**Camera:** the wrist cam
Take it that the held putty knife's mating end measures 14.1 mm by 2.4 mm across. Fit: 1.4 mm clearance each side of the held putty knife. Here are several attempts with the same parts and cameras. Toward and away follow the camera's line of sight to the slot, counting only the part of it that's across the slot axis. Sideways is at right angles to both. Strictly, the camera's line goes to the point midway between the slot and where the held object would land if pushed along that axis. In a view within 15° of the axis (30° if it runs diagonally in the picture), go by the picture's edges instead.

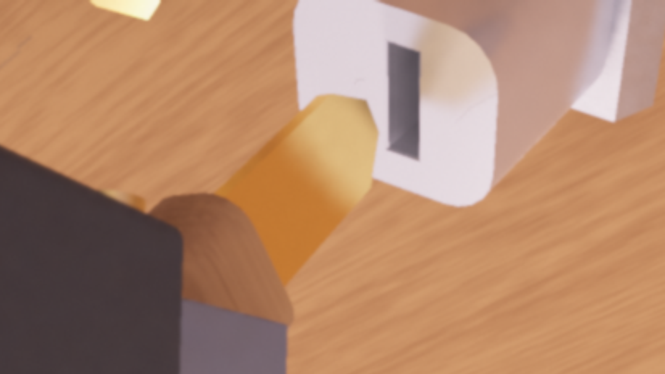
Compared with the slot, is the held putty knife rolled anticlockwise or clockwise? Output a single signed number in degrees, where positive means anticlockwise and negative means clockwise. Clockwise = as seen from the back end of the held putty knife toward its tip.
22
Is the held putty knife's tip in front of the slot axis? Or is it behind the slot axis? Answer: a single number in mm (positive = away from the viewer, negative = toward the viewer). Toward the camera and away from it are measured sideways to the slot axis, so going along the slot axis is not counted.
1
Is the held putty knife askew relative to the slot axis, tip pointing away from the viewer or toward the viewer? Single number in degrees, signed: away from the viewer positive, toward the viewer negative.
4
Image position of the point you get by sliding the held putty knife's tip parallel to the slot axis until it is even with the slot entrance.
(391, 98)
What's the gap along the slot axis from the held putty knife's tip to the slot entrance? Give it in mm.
6 mm

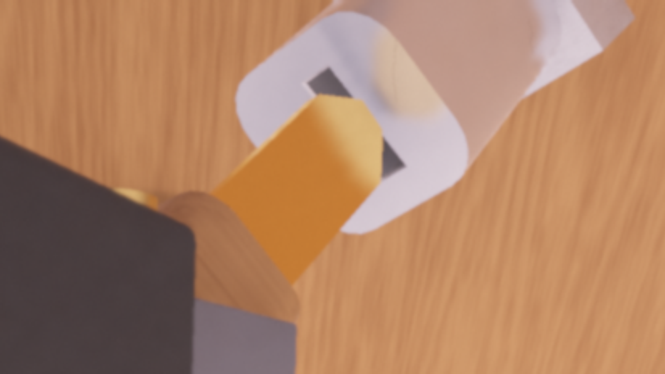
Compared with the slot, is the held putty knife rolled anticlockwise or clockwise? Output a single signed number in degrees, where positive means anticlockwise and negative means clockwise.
-5
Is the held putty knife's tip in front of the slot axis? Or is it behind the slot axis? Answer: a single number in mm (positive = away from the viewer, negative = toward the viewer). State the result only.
-5
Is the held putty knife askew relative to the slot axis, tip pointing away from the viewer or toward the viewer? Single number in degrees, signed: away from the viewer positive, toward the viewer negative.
0
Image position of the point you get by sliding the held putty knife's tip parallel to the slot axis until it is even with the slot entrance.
(377, 108)
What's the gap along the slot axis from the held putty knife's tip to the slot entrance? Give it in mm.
3 mm

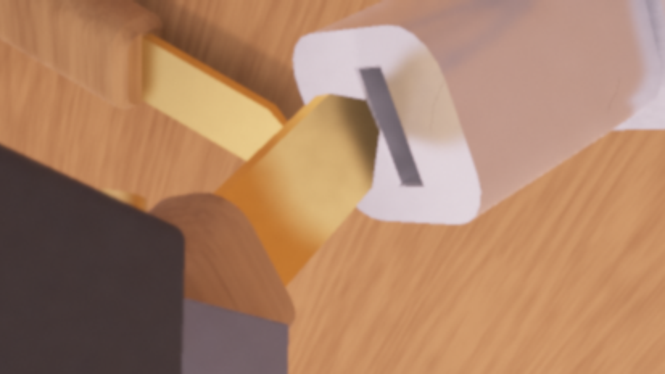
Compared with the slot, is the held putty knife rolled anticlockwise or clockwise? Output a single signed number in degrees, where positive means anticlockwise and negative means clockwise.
-2
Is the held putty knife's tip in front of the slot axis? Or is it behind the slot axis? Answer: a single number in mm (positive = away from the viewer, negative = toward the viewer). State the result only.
2
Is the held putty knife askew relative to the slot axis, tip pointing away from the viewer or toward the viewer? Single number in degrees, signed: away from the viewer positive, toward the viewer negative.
18
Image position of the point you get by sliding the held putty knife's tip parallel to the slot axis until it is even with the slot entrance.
(372, 114)
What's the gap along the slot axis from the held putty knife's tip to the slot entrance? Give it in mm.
1 mm

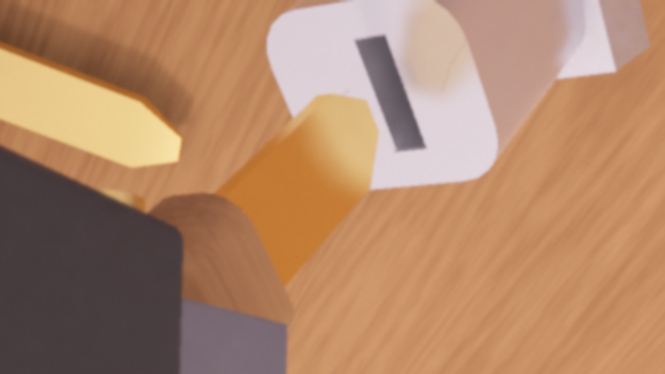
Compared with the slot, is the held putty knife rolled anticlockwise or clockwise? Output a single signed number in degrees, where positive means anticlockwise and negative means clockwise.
0
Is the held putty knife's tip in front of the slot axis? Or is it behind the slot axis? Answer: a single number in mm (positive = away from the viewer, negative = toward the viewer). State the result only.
0
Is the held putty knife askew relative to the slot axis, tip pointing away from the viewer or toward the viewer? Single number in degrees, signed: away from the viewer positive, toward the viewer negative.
0
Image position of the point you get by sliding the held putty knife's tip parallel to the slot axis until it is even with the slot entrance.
(389, 95)
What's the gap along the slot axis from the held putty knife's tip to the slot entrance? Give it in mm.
7 mm

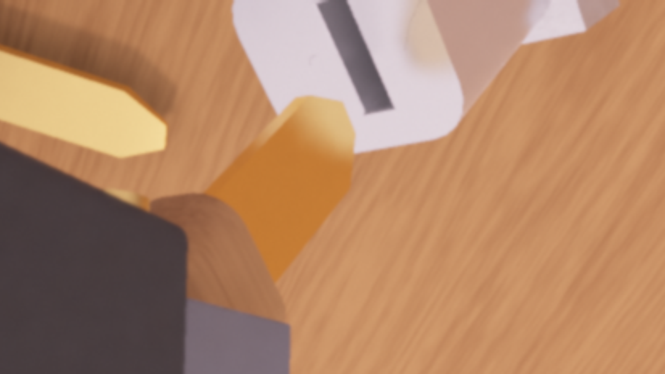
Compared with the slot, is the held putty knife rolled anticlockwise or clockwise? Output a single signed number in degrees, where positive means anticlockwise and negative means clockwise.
-3
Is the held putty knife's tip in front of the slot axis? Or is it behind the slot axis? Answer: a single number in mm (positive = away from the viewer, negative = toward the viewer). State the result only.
0
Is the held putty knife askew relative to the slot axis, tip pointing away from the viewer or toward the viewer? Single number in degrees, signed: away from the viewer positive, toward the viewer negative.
3
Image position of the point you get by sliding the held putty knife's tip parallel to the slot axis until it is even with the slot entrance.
(378, 83)
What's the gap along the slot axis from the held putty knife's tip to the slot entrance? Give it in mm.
11 mm

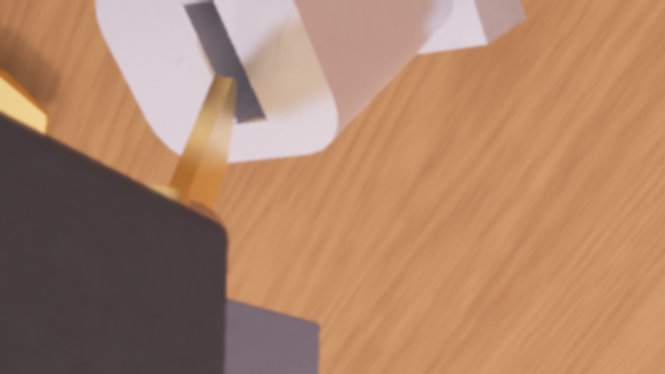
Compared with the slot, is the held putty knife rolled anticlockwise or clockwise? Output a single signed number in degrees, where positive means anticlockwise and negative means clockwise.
-31
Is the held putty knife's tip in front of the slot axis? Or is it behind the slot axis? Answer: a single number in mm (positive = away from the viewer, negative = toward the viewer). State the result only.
2
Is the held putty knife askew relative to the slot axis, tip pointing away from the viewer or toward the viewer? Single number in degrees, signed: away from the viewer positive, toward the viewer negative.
13
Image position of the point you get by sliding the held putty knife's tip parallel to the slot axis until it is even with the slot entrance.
(233, 92)
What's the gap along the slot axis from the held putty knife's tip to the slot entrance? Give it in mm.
0 mm

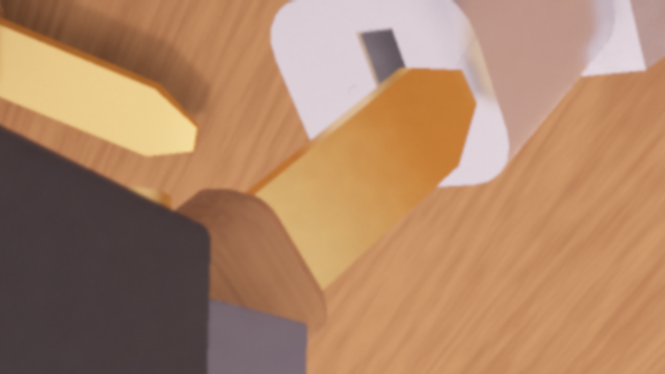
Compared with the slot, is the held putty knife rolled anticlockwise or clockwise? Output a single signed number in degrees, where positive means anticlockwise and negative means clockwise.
5
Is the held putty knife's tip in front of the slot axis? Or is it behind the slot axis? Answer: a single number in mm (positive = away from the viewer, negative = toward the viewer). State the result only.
-11
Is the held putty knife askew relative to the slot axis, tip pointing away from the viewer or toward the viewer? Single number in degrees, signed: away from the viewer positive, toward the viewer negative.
-14
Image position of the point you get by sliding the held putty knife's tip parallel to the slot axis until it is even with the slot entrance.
(471, 82)
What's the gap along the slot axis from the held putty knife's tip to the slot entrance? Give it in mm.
1 mm

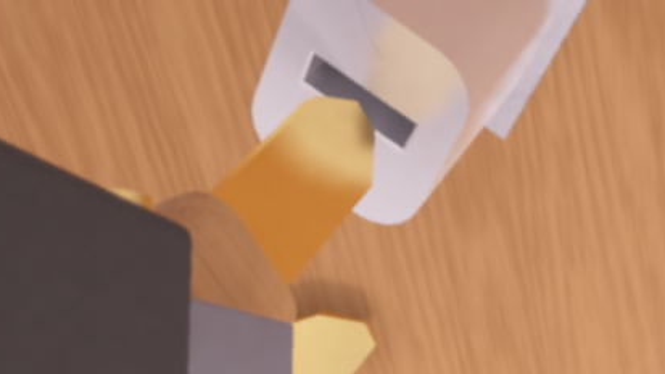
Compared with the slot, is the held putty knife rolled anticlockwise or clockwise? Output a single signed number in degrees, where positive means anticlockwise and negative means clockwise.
-34
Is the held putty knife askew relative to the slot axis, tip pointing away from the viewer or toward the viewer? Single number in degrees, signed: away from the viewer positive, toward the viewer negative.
1
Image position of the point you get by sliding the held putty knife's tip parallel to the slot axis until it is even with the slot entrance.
(370, 111)
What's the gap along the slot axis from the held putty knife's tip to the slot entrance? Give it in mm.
2 mm
